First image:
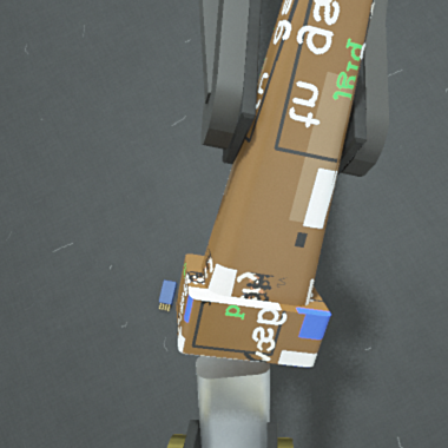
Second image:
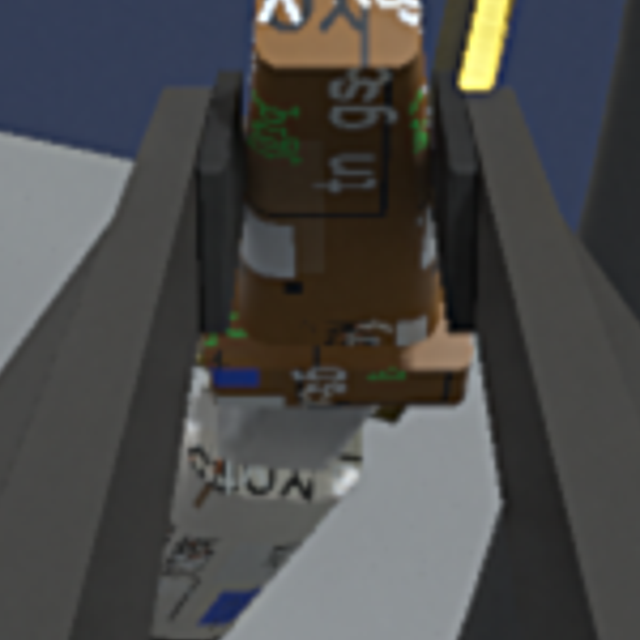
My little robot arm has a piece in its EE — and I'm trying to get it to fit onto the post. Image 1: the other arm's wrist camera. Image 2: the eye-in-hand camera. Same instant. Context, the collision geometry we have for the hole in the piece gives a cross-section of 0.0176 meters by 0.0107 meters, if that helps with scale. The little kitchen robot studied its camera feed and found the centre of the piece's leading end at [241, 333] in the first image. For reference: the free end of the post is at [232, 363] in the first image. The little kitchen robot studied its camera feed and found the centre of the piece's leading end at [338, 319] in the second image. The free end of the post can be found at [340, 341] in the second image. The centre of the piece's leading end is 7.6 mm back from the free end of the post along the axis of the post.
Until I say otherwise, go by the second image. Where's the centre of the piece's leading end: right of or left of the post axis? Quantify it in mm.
Left, 2.1 mm
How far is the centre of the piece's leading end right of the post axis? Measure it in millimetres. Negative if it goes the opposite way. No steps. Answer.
-2.1
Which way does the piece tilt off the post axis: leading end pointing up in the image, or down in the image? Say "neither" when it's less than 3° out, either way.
neither
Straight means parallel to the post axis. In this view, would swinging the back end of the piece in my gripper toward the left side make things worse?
Yes
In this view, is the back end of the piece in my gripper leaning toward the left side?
Yes
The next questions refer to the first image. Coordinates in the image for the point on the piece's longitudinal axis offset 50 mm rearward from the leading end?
[304, 91]
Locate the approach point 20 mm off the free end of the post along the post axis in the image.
[230, 283]
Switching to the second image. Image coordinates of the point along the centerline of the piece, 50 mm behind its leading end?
[337, 106]
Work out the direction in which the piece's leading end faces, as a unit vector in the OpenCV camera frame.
[0.00, 0.47, 0.88]
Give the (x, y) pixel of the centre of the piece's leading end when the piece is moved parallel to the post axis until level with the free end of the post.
[323, 342]
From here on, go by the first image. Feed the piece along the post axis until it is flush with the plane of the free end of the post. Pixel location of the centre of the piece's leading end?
[241, 361]
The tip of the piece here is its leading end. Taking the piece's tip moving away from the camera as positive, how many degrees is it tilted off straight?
-2°
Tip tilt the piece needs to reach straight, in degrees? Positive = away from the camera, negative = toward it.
+2°
